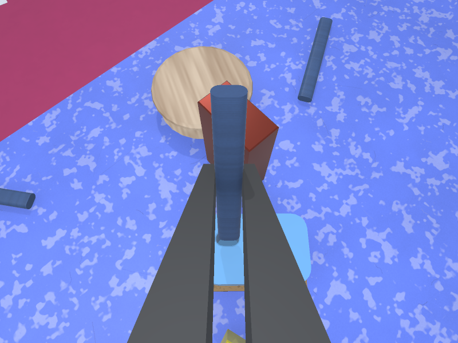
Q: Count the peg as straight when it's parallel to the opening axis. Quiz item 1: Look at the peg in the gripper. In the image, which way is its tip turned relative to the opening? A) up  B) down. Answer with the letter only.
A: B
